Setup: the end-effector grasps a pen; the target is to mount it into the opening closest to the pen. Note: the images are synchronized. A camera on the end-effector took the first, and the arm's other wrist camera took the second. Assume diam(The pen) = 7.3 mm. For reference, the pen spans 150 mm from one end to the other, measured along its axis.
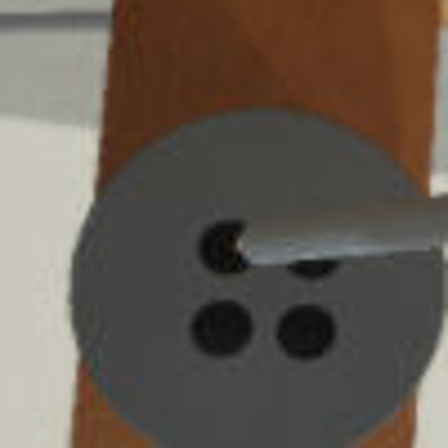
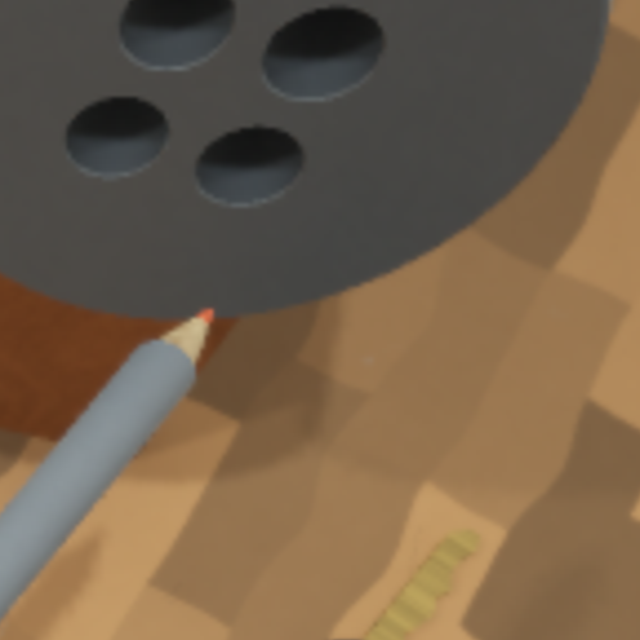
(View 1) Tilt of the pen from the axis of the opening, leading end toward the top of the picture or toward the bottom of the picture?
Up
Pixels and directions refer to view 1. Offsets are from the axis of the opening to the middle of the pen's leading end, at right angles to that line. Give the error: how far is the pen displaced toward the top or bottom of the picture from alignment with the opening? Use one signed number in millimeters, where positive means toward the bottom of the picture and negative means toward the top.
+2.5 mm
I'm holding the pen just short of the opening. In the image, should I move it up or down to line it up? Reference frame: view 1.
up
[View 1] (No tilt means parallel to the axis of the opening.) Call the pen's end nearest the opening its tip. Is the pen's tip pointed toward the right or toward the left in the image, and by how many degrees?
Toward the left, 23°
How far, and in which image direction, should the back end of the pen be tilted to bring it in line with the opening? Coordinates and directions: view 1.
23° to the left
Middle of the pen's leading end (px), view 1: (237, 245)
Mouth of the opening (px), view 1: (228, 245)
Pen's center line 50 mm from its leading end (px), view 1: (376, 228)
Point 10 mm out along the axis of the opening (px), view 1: (229, 239)
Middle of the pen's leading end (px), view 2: (209, 311)
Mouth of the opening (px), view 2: (248, 168)
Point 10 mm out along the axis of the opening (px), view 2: (231, 240)
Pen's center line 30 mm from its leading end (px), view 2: (55, 499)
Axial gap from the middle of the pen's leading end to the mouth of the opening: 21.9 mm
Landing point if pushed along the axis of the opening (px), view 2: (246, 148)
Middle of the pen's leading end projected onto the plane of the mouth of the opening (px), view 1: (235, 259)
